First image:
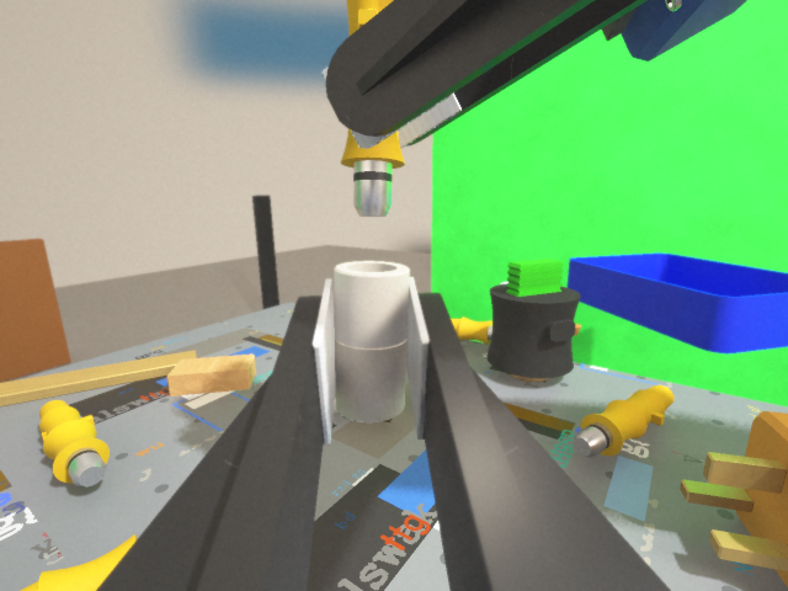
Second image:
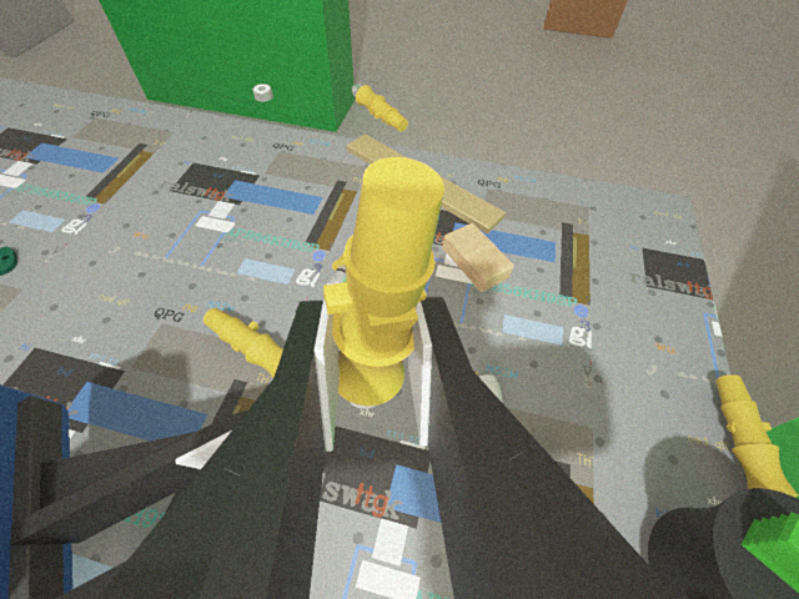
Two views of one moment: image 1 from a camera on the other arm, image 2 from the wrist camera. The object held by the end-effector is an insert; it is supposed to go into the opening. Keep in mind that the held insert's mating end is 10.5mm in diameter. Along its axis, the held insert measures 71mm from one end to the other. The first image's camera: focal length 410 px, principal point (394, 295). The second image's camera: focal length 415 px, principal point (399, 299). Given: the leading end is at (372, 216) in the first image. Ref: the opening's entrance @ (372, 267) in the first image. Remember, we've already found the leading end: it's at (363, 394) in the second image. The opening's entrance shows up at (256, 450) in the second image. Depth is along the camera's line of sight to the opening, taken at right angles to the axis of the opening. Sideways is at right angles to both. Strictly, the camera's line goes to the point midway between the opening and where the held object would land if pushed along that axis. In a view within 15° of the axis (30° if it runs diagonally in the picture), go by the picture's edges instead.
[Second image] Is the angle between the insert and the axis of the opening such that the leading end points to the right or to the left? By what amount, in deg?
Left, 7°
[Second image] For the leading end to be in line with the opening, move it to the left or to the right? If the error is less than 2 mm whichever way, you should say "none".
Left
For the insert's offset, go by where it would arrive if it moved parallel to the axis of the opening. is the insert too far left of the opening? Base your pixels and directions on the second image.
no
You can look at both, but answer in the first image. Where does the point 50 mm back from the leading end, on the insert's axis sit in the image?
(374, 23)
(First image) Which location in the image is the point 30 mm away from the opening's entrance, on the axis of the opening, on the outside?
(374, 113)
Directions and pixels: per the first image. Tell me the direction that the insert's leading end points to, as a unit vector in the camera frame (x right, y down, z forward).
[-0.02, 0.99, 0.13]
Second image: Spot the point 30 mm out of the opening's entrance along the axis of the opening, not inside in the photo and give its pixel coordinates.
(219, 416)
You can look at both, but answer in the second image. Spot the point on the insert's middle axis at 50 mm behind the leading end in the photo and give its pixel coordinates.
(385, 280)
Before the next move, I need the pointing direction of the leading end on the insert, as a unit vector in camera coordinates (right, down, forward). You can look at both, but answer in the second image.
[-0.15, 0.58, 0.80]
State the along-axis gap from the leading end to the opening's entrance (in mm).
9 mm
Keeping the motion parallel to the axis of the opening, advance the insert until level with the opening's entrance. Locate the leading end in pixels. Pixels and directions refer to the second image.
(364, 404)
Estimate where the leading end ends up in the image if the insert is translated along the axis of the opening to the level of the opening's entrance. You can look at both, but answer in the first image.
(372, 247)
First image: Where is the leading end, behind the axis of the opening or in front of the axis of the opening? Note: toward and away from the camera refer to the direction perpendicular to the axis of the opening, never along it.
Behind
